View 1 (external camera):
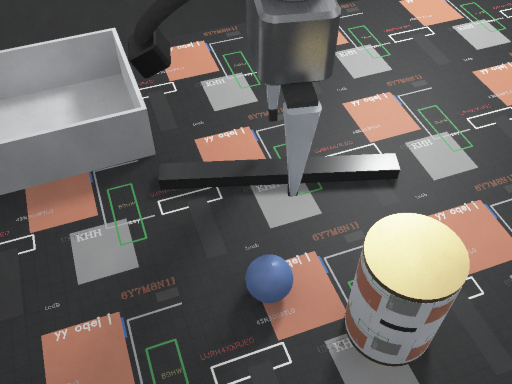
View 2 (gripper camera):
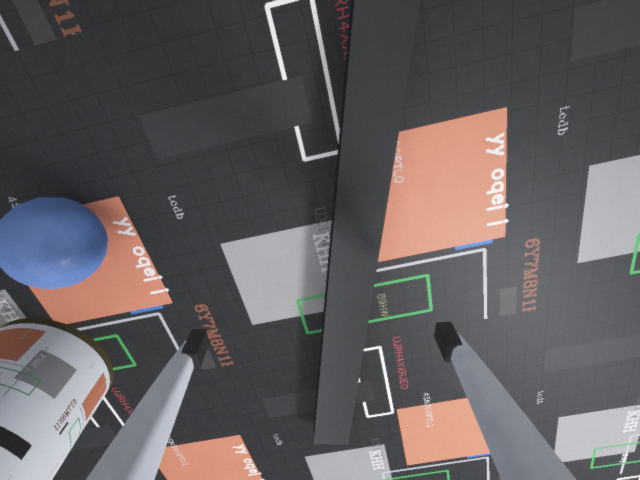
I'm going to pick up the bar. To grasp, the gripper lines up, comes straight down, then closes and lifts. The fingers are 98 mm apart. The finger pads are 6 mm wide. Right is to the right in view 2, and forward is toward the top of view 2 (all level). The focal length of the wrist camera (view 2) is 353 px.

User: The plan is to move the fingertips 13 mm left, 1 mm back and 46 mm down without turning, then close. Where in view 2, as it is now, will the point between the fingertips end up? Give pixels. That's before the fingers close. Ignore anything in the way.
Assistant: (296, 277)

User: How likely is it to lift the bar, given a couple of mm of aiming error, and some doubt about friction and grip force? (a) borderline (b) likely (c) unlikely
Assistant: b
